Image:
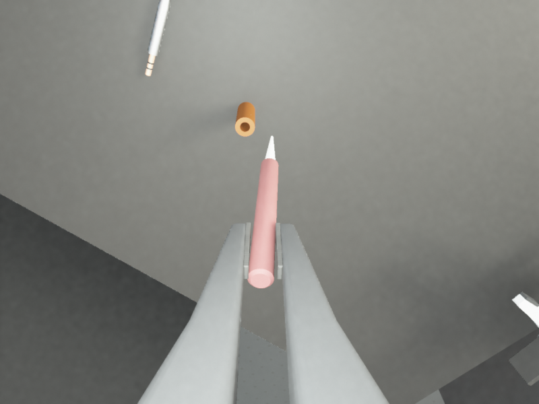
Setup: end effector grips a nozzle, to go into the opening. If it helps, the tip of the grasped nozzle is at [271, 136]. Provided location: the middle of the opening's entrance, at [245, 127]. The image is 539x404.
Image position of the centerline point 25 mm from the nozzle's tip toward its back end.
[270, 158]

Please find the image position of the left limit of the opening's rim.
[239, 127]

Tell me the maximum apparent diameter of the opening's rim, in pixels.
10

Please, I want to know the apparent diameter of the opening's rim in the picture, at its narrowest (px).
10

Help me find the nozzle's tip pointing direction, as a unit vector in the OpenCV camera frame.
[0.04, -0.55, 0.83]

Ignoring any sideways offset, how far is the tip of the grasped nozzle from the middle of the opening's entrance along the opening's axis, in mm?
33.1 mm

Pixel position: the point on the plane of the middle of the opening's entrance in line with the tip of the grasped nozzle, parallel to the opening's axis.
[270, 117]

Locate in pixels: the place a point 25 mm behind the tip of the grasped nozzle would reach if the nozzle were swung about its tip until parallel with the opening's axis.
[273, 155]

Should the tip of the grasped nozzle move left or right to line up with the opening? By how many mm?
15.1 mm left

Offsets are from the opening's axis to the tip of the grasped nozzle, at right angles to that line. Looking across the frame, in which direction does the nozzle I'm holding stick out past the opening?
To the right.

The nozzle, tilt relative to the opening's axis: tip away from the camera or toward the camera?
Toward

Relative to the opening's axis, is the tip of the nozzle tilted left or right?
Right

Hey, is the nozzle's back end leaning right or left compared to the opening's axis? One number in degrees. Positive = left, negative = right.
4

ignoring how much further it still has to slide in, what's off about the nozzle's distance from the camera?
it's too close

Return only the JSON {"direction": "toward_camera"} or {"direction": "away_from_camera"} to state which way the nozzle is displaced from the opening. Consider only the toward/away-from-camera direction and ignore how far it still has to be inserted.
{"direction": "toward_camera"}
